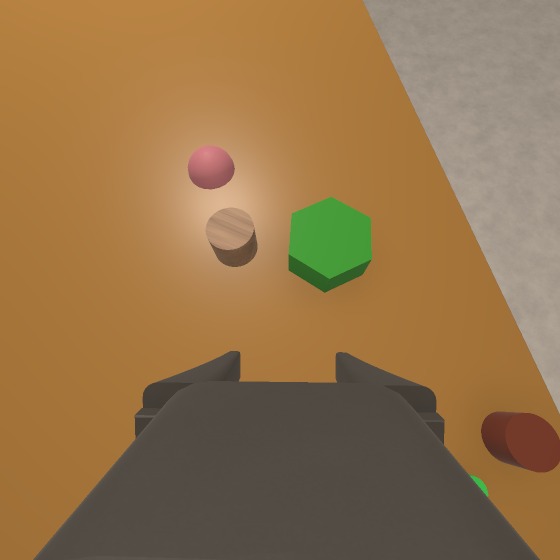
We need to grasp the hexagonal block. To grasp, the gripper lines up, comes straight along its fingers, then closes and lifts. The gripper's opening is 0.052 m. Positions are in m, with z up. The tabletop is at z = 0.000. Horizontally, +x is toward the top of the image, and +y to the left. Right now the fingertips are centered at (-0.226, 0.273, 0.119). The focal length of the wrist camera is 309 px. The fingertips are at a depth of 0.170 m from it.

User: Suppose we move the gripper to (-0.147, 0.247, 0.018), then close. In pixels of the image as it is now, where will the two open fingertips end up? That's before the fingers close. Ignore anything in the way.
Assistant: (287, 289) and (342, 289)

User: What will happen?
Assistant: A finger catches its edge, and pushes it aside.
